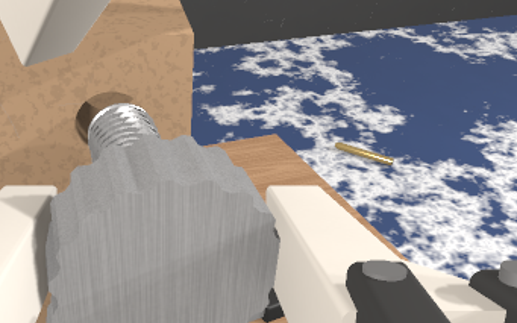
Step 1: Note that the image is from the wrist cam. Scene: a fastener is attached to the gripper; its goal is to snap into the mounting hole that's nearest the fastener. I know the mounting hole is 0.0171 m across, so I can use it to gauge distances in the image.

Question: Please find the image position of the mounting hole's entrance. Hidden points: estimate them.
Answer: [111, 125]
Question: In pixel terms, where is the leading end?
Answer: [121, 133]
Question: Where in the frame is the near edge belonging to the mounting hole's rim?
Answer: [109, 91]
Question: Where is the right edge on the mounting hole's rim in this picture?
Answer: [148, 123]
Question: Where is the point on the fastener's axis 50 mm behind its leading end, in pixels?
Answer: [168, 275]
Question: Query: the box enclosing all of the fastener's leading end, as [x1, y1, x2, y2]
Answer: [89, 104, 151, 160]
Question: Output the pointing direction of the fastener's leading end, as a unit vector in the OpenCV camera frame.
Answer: [-0.21, -0.55, 0.81]
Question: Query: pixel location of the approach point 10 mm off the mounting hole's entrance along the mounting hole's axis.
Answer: [113, 146]
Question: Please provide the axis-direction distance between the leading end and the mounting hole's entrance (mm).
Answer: 3 mm
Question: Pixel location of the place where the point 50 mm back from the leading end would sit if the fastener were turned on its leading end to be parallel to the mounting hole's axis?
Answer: [134, 279]
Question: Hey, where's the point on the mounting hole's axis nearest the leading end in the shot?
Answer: [112, 132]
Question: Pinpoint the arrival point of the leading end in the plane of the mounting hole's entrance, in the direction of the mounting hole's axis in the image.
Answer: [120, 126]
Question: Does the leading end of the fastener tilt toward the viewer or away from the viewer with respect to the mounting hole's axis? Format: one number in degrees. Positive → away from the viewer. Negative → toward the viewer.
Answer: 0
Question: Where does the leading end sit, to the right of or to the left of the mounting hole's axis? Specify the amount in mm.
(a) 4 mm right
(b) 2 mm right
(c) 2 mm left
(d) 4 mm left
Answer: b
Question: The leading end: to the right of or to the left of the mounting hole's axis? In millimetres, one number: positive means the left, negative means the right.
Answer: -2
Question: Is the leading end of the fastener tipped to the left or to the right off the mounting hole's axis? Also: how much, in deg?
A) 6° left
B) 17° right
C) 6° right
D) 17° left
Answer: A
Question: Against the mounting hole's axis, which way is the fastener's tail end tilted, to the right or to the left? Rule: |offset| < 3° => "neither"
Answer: right
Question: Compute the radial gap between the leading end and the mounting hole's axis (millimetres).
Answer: 2 mm
